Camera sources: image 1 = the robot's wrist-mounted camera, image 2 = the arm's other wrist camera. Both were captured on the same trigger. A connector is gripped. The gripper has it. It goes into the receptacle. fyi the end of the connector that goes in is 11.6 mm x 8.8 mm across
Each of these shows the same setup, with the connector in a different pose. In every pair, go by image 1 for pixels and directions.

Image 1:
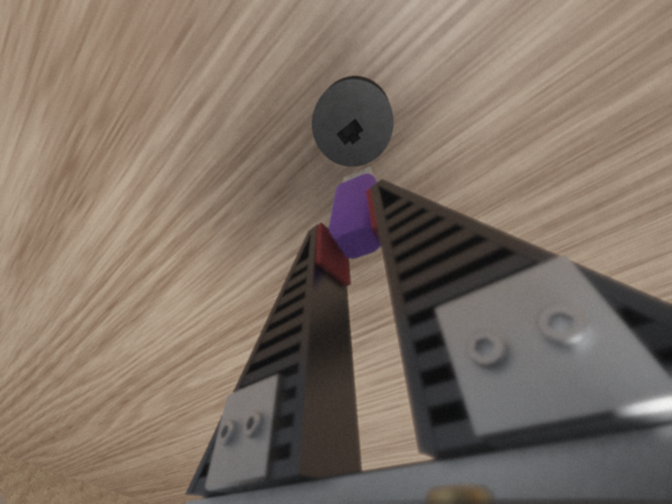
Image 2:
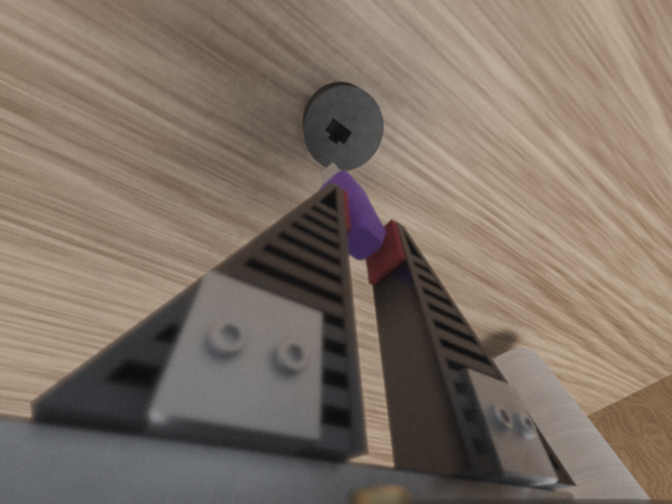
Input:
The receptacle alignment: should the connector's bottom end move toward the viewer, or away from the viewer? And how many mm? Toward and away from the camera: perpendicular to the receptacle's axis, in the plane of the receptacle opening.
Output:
7.6 mm toward
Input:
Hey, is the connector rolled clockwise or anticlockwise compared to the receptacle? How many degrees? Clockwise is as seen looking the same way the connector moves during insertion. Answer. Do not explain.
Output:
13 degrees clockwise
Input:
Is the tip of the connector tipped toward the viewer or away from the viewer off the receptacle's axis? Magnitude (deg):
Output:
1 degree away
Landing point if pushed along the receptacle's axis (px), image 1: x=361, y=149
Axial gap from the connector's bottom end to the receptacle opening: 40.2 mm

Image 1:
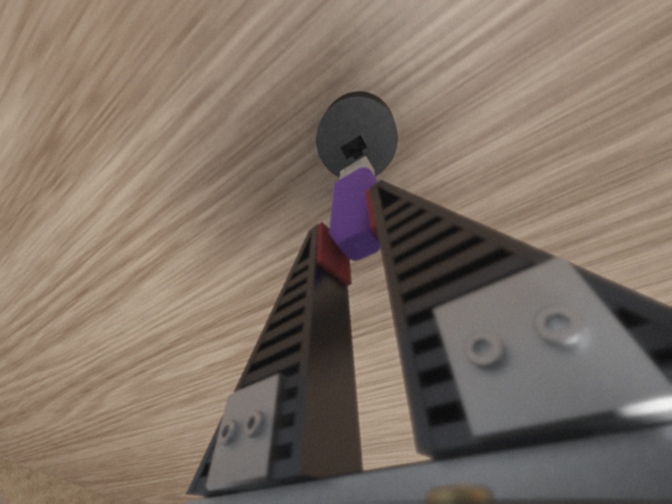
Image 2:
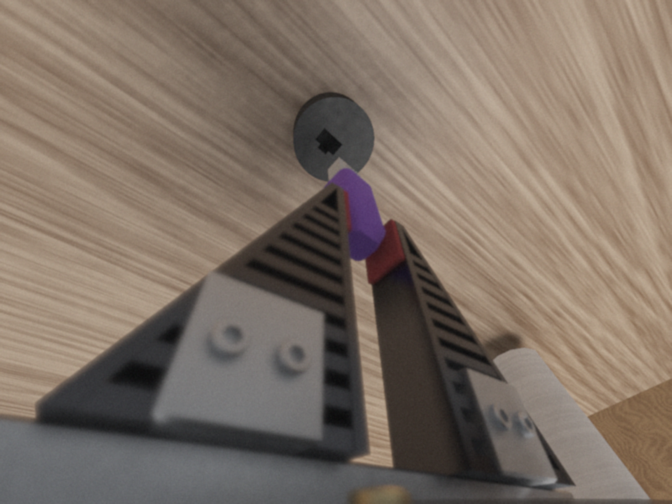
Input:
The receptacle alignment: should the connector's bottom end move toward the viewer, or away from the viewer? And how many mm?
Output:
1.9 mm away
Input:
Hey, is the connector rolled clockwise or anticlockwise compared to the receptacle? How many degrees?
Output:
1 degree anticlockwise
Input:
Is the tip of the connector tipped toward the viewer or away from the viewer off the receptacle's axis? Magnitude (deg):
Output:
5 degrees toward
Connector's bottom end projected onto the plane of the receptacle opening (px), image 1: x=359, y=144
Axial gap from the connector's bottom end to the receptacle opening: 35.9 mm
